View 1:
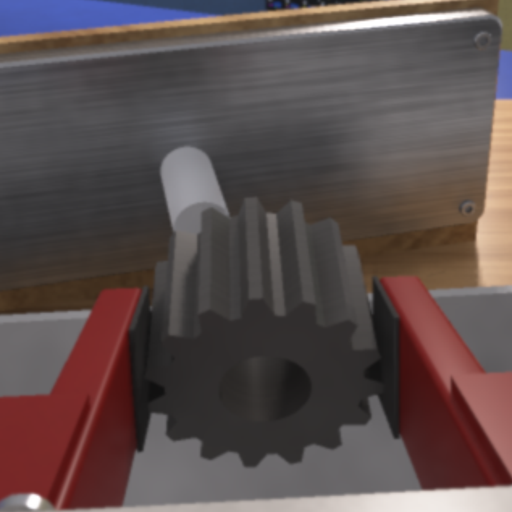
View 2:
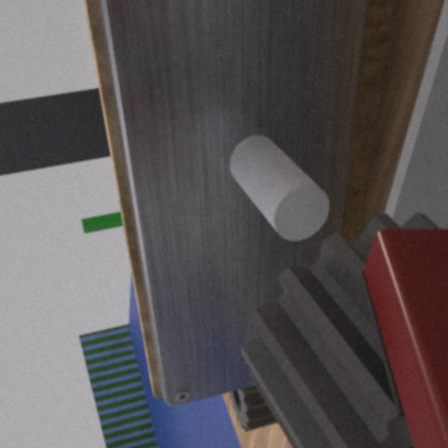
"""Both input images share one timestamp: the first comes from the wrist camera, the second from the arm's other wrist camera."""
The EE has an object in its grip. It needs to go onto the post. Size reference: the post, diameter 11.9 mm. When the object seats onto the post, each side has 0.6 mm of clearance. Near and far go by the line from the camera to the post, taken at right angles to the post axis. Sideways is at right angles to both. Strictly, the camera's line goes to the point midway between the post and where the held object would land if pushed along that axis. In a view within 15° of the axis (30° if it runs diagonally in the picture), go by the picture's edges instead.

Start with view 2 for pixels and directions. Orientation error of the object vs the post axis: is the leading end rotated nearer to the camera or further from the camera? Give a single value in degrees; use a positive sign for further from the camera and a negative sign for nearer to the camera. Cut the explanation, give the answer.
-11
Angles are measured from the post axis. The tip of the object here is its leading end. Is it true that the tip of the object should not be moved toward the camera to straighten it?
Yes
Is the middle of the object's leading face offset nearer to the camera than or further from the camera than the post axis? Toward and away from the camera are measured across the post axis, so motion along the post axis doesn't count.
Nearer
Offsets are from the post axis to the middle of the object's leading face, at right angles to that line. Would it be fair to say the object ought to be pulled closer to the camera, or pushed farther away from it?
pushed
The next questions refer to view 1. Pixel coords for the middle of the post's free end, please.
x=202, y=228
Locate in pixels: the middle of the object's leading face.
x=259, y=283
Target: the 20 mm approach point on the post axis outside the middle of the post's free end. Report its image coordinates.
x=217, y=281
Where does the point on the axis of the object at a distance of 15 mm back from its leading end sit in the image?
x=262, y=349
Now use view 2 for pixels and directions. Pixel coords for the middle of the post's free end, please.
x=301, y=214
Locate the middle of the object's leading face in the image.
x=346, y=311
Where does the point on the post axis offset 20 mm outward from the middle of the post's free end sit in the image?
x=349, y=266
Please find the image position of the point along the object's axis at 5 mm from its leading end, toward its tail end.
x=366, y=335
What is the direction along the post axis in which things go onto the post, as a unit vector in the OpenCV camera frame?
[-0.29, -0.63, 0.72]
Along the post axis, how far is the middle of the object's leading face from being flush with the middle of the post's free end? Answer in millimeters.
36.6 mm
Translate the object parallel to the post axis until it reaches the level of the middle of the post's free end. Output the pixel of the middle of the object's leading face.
x=257, y=200
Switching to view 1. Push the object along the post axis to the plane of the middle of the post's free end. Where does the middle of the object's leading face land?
x=223, y=183
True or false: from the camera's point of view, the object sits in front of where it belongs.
True
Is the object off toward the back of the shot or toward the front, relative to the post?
Toward the front
